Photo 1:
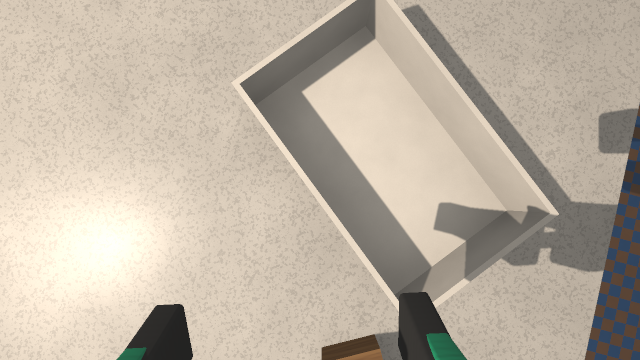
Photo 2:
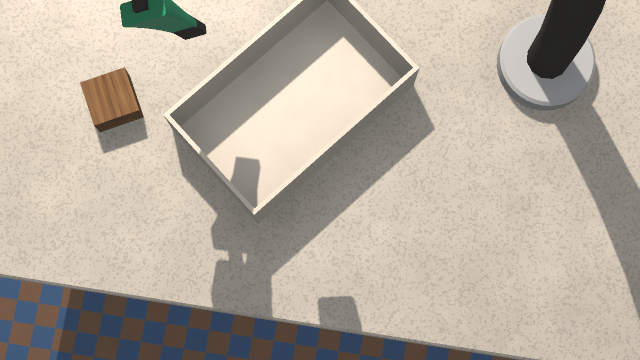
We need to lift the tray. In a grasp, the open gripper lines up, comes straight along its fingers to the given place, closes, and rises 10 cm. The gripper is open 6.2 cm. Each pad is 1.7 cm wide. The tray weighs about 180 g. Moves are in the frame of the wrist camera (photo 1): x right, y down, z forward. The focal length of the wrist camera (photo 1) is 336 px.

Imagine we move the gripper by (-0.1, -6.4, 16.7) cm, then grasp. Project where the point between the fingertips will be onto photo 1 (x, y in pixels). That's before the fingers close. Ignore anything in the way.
(308, 153)

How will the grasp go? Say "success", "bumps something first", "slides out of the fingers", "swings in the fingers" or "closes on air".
success

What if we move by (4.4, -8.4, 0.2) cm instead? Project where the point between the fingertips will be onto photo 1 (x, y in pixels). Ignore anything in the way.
(440, 46)

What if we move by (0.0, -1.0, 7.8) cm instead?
(305, 241)

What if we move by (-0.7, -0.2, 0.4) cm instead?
(272, 315)

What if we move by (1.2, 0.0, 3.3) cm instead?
(329, 289)

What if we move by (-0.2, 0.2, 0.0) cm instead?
(288, 332)
